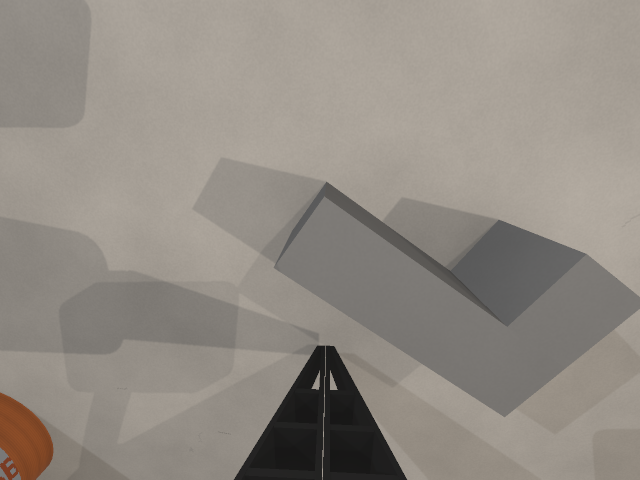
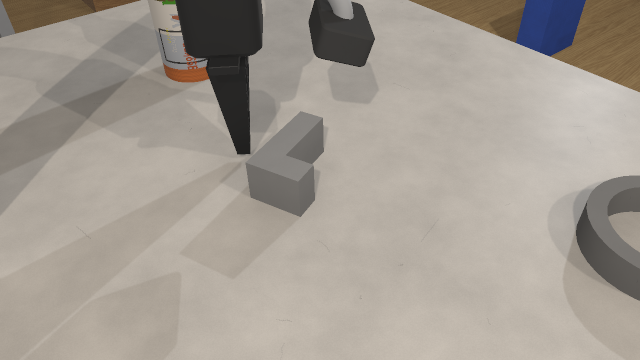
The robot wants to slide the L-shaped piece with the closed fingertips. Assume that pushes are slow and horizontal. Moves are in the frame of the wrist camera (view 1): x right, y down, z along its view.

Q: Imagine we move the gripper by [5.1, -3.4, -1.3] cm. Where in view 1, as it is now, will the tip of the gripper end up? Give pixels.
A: [473, 275]

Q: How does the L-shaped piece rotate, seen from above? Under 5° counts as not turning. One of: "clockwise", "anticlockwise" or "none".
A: anticlockwise

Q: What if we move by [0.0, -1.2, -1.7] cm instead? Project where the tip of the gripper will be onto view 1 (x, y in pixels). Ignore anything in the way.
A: [326, 343]
